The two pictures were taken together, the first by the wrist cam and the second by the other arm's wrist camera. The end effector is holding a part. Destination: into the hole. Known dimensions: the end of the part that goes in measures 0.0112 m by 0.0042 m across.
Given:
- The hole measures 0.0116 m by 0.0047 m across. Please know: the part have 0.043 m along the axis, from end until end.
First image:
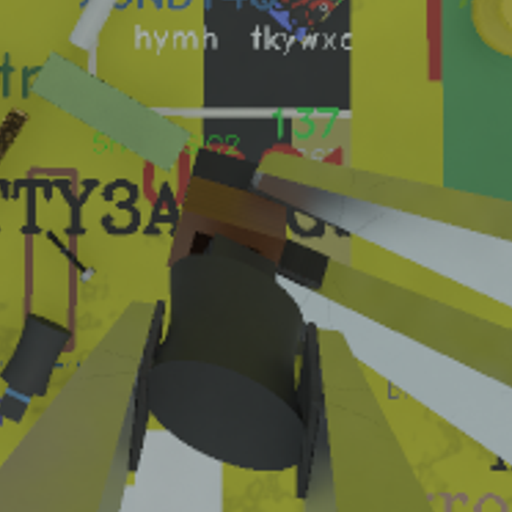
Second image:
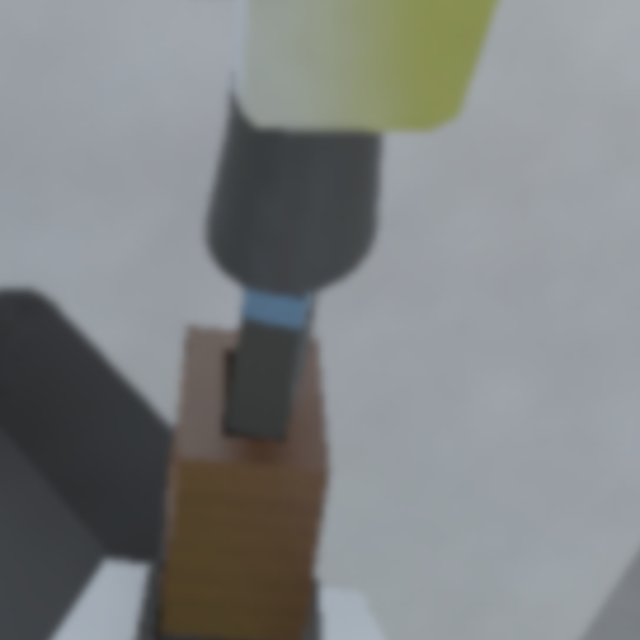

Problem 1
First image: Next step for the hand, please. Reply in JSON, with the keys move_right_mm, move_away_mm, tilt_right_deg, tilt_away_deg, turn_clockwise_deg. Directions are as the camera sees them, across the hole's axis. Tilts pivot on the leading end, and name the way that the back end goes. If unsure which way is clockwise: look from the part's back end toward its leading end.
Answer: {"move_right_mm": -2.4, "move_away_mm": 0.4, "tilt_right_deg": 0, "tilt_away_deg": 0, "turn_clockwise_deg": -11}
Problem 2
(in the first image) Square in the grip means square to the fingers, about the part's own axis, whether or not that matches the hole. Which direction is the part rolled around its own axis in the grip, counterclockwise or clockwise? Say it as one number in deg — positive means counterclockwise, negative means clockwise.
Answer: -20
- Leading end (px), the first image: (239, 256)
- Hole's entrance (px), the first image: (225, 253)
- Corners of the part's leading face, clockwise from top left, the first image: (216, 232), (274, 261), (263, 281), (205, 252)
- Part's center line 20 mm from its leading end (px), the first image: (234, 318)
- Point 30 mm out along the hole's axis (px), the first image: (213, 352)
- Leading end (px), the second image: (267, 395)
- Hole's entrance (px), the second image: (253, 393)
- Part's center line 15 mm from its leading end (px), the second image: (293, 214)
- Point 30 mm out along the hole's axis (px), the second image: (302, 20)
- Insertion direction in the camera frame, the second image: [-0.09, 0.92, 0.38]
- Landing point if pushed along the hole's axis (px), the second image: (265, 412)
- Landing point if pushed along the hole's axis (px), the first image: (240, 252)
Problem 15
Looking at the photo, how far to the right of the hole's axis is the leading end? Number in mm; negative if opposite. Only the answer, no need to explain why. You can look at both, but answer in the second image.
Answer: 1.1
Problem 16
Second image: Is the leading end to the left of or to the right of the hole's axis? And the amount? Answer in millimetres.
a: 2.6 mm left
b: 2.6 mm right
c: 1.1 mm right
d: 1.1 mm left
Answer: c
